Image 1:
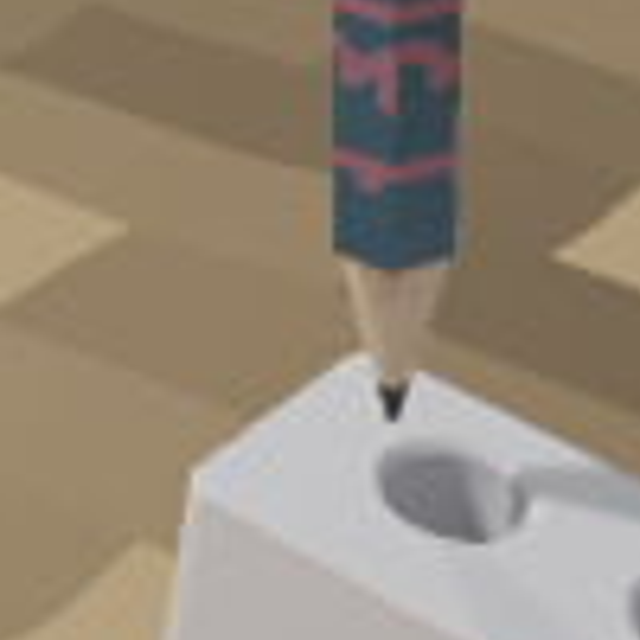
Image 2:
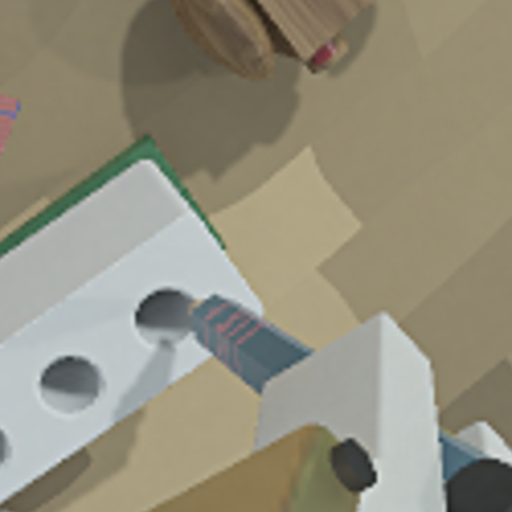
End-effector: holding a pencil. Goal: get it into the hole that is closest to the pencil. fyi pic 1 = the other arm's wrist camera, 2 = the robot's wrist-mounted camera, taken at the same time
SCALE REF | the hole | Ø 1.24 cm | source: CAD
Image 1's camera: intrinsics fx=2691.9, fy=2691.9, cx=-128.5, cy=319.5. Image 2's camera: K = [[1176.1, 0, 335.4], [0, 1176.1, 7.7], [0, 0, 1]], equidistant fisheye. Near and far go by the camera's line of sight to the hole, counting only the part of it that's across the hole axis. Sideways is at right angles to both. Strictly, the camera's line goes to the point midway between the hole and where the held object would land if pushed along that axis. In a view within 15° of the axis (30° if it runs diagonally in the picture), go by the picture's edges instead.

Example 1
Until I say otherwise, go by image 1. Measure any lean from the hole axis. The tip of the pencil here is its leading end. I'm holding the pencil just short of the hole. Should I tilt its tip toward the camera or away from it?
Toward the camera.

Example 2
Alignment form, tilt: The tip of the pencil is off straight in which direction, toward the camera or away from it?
The tip is off straight by 3° away from the camera.

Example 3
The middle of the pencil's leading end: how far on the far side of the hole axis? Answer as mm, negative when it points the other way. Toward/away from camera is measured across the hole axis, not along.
1

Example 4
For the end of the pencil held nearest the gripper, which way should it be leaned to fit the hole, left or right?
right

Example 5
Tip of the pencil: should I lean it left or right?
Left.
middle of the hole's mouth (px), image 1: (458, 488)
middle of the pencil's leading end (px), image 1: (392, 419)
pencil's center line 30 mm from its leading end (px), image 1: (397, 111)
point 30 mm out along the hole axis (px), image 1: (530, 182)
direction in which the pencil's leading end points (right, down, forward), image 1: [0.10, 0.81, 0.58]
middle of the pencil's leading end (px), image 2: (192, 303)
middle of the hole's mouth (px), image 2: (166, 320)
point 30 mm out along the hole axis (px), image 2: (200, 379)
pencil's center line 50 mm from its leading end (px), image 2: (271, 361)
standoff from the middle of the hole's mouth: 5 mm
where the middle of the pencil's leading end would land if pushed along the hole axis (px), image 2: (187, 295)
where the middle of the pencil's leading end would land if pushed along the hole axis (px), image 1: (383, 463)
